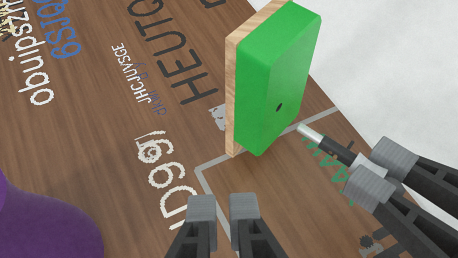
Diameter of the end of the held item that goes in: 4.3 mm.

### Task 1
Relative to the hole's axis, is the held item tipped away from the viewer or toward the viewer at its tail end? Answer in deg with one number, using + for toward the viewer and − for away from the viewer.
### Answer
-5
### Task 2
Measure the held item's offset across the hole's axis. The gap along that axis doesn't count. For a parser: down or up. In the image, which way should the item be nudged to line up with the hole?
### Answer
up
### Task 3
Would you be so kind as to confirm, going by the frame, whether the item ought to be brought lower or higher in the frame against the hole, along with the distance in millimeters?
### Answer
Higher, 2.4 mm
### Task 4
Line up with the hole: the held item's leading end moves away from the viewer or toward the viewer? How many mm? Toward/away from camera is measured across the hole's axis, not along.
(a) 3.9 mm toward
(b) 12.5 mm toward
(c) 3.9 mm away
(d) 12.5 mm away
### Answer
a
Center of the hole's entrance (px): (279, 107)
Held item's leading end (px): (298, 126)
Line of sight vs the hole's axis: 73°
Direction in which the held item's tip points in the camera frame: [-0.79, -0.54, 0.28]
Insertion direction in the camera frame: [-0.76, -0.53, 0.37]
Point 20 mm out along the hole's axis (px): (315, 130)
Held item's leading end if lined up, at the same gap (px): (299, 120)
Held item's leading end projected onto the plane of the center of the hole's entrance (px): (278, 113)
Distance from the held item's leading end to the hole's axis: 4.6 mm
